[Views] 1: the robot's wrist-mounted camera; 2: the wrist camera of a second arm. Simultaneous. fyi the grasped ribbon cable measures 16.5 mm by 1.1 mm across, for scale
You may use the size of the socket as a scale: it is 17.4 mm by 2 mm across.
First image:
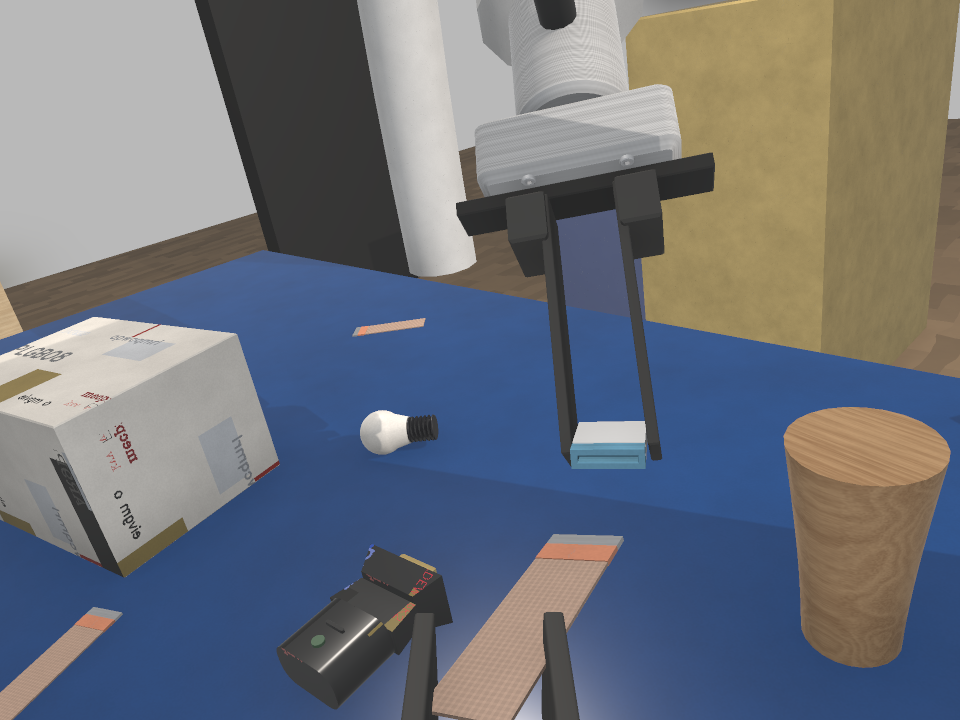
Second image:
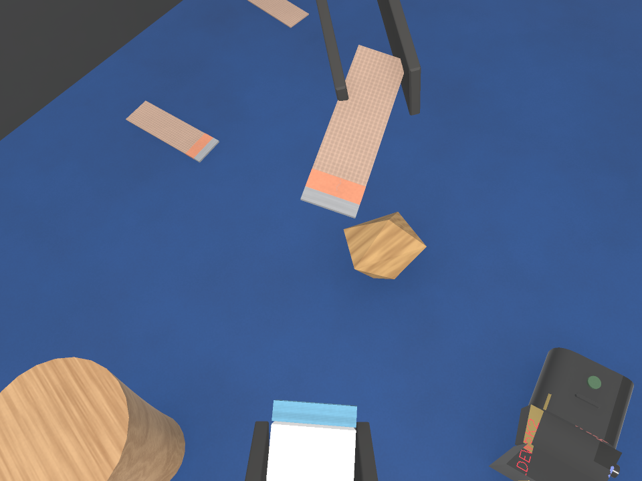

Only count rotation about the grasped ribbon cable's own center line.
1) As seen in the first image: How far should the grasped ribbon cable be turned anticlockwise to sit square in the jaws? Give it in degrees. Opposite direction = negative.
-15

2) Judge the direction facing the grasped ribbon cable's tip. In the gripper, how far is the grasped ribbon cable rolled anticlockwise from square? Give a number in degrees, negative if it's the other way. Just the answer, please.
-15

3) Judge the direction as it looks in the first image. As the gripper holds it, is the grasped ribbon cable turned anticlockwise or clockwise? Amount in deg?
15° anticlockwise

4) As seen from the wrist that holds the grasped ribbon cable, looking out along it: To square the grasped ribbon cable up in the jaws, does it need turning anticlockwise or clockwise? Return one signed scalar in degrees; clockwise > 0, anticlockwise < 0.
15

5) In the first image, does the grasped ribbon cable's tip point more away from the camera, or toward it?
Away
